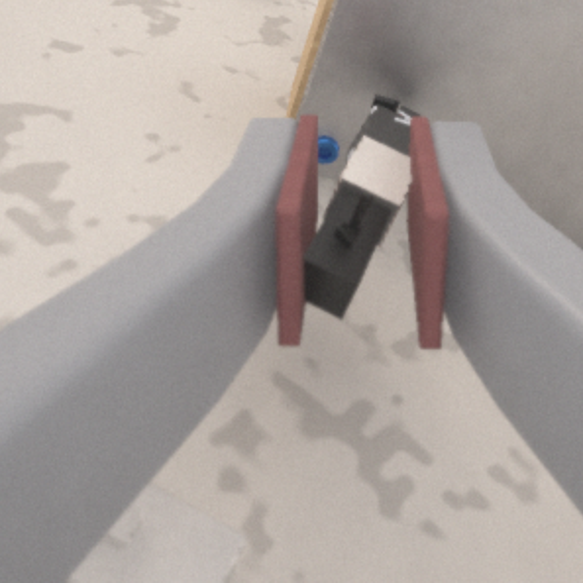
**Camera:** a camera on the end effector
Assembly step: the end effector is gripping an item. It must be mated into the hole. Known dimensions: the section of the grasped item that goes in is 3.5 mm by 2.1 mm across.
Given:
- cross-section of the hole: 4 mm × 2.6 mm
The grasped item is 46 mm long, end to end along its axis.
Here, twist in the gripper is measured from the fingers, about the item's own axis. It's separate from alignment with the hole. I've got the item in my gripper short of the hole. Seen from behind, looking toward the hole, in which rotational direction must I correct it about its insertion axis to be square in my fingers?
Counter-clockwise

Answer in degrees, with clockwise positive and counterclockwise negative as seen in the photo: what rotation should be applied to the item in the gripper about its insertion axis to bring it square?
-20.3°

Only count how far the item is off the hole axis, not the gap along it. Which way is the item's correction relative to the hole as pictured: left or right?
Left

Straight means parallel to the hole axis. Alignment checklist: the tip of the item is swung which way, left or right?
right

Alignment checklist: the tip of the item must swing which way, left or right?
left

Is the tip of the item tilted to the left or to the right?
The tip is tilted to the right.

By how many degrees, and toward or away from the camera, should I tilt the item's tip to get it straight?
4.9 degrees, toward the camera.
